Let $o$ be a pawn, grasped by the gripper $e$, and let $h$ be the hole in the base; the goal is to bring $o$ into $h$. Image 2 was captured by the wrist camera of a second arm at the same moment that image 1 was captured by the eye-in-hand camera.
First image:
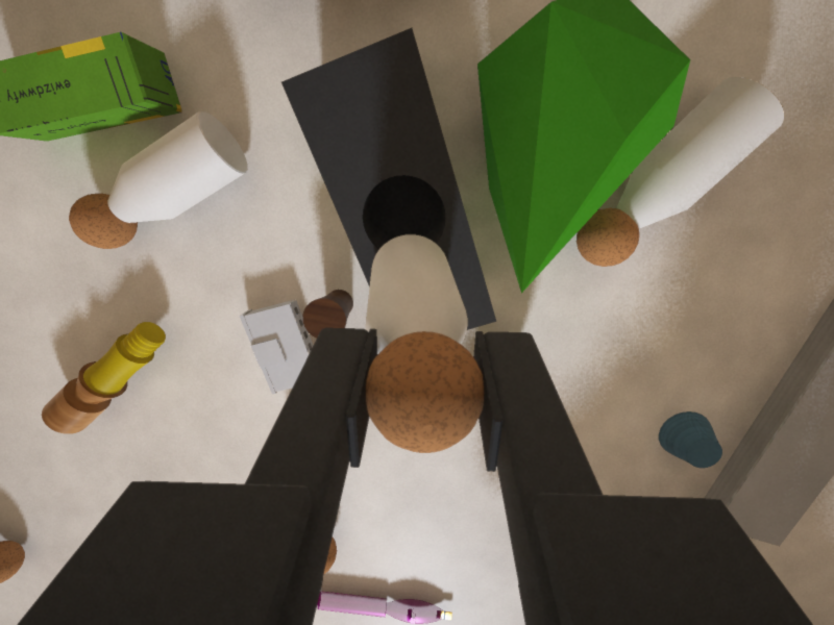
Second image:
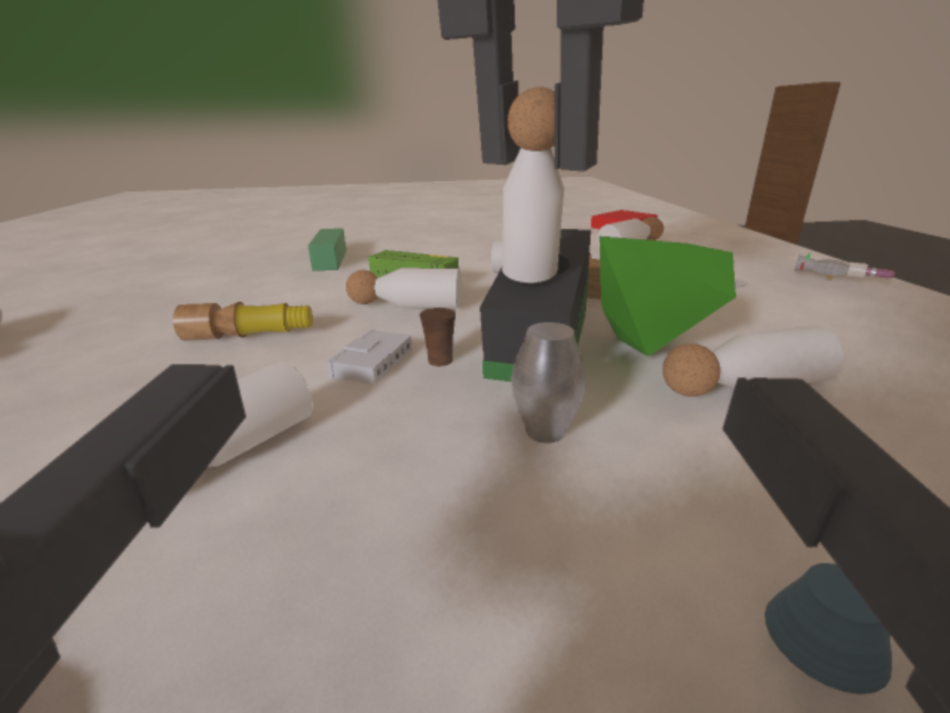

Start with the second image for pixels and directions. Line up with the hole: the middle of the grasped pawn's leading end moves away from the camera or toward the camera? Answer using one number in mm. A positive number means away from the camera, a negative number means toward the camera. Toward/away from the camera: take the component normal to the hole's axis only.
15.2
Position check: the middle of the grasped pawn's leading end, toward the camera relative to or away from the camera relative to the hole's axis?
toward
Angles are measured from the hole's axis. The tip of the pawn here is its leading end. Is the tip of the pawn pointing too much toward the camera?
No
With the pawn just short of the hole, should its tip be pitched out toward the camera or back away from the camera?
Out toward the camera
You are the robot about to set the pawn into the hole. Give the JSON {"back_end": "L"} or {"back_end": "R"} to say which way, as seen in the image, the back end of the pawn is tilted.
{"back_end": "R"}
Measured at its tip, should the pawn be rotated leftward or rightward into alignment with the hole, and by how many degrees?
Rightward, 3.1°
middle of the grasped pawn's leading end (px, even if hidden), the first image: (410, 271)
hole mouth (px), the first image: (404, 218)
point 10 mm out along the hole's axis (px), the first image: (403, 226)
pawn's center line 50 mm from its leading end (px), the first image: (420, 353)
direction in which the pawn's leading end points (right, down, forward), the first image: [-0.06, -0.46, 0.89]
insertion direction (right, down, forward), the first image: [0.00, -0.46, 0.89]
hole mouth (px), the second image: (542, 264)
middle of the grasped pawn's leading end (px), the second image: (529, 269)
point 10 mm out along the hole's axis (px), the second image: (543, 244)
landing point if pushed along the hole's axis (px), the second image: (529, 278)
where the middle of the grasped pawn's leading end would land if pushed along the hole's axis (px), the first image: (410, 267)
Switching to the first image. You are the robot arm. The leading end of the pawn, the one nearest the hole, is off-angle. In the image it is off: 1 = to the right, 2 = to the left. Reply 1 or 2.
2
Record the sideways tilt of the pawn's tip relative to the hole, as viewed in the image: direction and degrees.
Left, 3.5°
